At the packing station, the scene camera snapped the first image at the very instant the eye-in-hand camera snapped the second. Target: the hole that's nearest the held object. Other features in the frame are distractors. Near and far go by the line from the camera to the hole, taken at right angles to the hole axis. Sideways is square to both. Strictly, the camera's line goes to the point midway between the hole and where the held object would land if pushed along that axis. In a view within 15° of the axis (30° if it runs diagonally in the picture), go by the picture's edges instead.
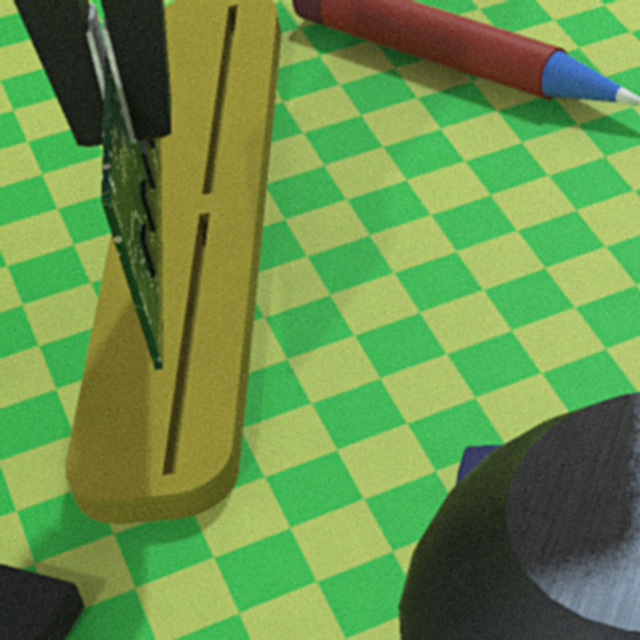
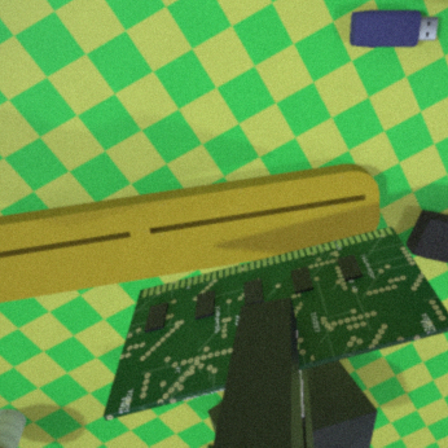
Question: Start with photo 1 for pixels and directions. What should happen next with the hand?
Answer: Twist the held object 6.3° clockwise, as seen from its tail end. Then push it straight in.
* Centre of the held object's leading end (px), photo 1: (158, 235)
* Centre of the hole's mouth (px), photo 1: (188, 333)
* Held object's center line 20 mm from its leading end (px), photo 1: (135, 156)
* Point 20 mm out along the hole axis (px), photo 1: (167, 262)
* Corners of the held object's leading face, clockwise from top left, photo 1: (153, 127), (161, 126), (163, 362), (155, 364)
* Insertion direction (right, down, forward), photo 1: [0.01, 0.71, 0.70]
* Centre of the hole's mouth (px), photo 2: (259, 213)
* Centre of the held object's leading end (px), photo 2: (267, 259)
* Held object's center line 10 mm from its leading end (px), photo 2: (270, 280)
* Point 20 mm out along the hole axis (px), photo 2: (264, 245)
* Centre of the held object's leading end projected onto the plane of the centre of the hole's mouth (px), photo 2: (260, 213)
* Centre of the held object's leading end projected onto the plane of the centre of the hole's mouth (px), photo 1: (187, 334)
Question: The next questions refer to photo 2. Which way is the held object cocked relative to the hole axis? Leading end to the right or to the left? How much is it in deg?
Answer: Right, 0.5°
